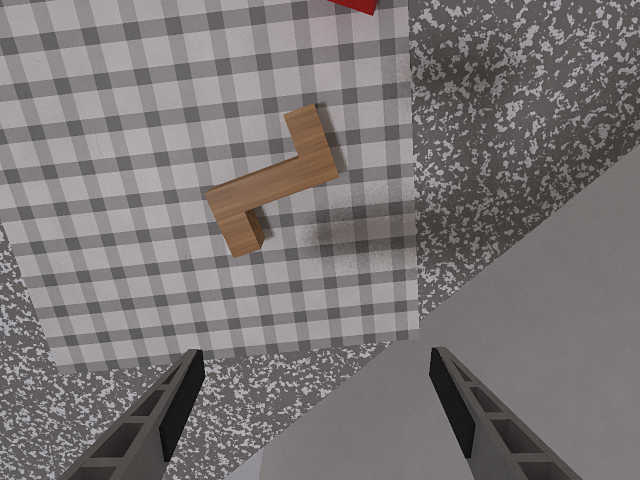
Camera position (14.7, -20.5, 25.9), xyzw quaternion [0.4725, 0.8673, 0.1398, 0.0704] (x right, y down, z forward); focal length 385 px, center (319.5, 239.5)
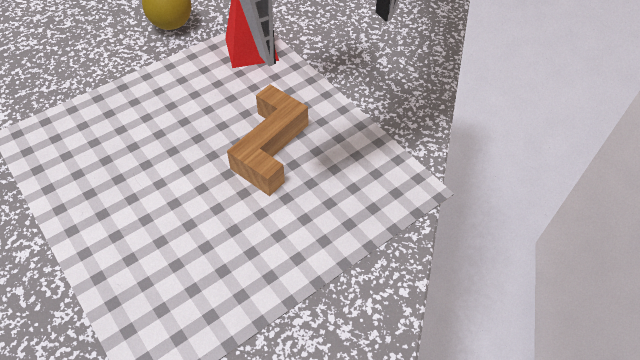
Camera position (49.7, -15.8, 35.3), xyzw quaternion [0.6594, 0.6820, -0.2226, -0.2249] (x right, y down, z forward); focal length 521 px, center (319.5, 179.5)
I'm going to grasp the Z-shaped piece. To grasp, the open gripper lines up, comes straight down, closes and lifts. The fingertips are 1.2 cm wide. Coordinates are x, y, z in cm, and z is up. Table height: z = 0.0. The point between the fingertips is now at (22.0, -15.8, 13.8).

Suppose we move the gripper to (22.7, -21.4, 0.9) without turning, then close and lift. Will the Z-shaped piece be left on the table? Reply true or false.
false

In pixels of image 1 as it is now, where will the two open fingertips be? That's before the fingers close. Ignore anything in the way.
(178, 214) and (303, 213)

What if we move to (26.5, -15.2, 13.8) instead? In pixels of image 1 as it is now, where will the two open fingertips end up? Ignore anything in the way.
(165, 452) and (373, 449)

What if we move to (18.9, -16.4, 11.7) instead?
(241, 266) and (450, 265)
